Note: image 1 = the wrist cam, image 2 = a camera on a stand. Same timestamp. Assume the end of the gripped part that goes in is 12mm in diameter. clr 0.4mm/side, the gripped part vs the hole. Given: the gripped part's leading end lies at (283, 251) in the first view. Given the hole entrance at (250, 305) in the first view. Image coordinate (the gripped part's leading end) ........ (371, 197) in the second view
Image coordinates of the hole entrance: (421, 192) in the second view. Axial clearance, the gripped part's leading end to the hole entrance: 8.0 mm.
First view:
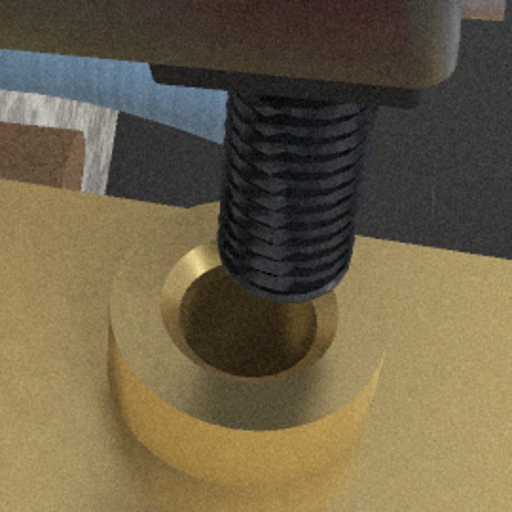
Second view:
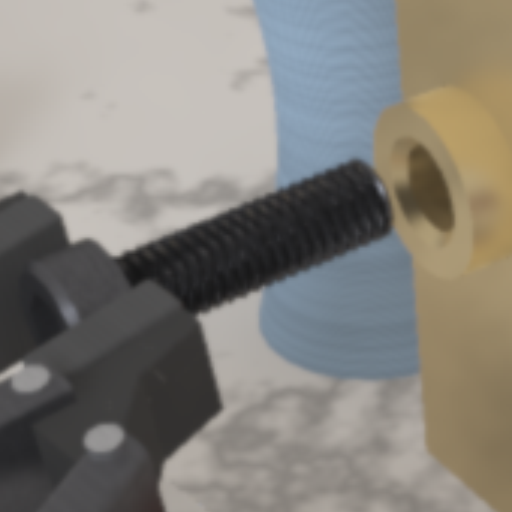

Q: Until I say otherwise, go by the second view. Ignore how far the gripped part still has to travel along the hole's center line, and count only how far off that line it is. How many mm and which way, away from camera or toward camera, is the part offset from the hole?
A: 1.3 mm toward the camera.
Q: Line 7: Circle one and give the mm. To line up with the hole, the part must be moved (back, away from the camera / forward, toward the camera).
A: Back, away from the camera, 1.3 mm
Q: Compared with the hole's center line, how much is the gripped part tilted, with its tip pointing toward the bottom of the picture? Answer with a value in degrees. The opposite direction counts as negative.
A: -2.0
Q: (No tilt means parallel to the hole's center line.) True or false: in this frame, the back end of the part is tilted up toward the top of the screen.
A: False
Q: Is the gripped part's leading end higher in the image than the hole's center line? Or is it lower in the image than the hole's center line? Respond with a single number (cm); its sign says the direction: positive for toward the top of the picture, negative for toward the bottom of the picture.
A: 0.18
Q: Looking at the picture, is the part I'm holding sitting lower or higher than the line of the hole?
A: higher
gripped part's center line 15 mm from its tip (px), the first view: (299, 128)
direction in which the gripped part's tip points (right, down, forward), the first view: [-0.06, 0.79, 0.61]
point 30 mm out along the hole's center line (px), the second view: (232, 263)
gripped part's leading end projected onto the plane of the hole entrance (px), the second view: (421, 179)
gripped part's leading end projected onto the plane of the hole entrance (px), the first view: (274, 309)
